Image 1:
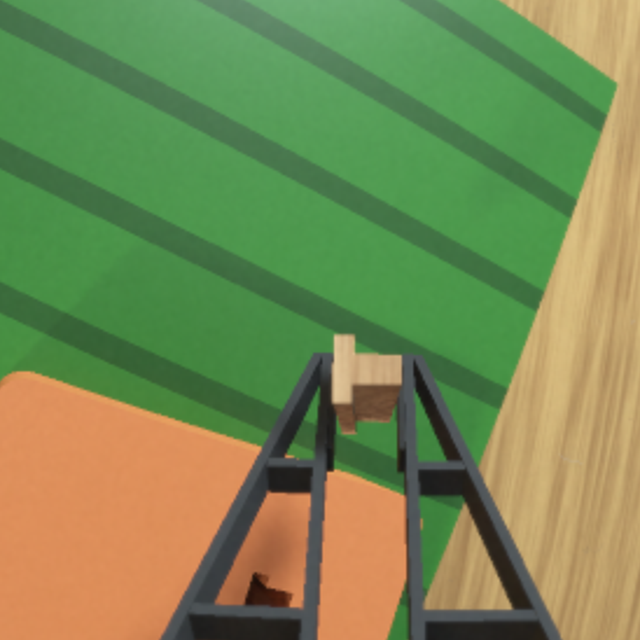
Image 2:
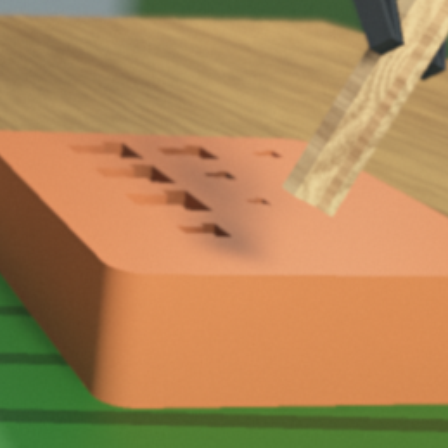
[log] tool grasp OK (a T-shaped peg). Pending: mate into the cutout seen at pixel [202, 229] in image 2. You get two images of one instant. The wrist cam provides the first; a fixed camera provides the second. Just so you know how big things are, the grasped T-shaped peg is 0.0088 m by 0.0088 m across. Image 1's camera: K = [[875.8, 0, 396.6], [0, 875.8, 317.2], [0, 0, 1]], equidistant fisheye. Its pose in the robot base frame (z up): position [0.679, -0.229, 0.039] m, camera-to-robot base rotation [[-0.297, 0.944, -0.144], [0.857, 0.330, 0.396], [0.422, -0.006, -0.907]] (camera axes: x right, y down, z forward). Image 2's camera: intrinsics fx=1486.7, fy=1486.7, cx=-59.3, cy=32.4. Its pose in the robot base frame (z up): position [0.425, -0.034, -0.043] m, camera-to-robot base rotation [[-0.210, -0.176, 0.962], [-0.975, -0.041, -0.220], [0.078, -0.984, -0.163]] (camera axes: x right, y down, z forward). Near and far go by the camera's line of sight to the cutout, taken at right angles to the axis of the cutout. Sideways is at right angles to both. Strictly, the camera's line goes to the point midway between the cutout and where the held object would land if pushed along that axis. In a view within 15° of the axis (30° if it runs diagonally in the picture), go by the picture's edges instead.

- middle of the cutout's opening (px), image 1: (268, 599)
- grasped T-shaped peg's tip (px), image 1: (366, 411)
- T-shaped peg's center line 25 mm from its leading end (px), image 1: (367, 396)
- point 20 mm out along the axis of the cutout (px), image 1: (299, 629)
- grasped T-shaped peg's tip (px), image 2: (303, 198)
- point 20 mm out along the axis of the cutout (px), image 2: (212, 140)
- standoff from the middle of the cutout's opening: 20 mm
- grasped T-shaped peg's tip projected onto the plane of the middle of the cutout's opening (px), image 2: (290, 300)
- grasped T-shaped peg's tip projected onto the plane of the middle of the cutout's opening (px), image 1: (329, 402)
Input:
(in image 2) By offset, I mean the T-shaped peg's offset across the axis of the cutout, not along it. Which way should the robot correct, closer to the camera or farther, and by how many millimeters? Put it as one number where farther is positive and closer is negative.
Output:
+40 mm
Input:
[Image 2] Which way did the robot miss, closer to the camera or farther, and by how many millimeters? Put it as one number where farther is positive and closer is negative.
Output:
-40 mm
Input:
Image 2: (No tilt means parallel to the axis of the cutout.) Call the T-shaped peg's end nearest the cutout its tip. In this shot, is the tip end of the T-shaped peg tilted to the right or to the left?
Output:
It's tilted to the left.
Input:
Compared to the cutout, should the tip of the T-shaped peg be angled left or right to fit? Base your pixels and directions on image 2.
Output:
Right.
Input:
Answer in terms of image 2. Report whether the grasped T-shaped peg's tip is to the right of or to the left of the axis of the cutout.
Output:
right
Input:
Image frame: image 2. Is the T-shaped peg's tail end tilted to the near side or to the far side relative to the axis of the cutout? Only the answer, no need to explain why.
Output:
far side
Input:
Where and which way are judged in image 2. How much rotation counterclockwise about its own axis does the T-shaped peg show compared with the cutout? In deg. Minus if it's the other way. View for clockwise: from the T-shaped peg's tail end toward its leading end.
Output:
15
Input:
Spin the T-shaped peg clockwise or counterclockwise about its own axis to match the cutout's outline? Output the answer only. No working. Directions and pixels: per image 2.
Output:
clockwise
